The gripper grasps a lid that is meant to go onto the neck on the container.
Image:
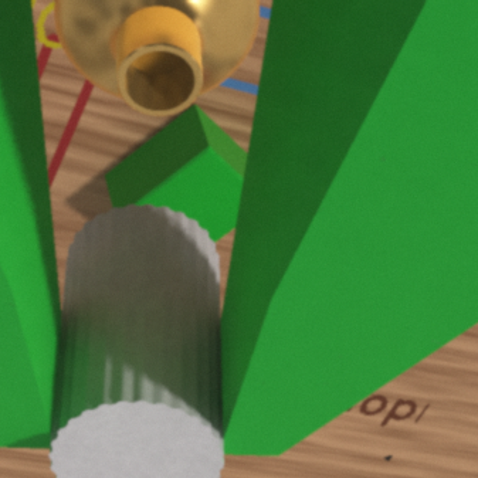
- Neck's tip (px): [159, 81]
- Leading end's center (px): [143, 264]
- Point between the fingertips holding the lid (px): [139, 387]
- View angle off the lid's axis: 41°
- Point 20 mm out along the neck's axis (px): [163, 171]
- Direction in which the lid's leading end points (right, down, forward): [0.00, -0.72, 0.69]
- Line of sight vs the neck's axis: 34°
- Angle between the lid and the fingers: 63°
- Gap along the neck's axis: 40.8 mm
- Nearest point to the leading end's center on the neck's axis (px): [167, 281]
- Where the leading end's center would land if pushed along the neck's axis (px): [138, 64]

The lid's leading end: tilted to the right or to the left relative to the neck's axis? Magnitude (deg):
2° right

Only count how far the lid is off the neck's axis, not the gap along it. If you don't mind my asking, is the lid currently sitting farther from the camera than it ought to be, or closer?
closer

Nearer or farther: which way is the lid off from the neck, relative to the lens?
Nearer
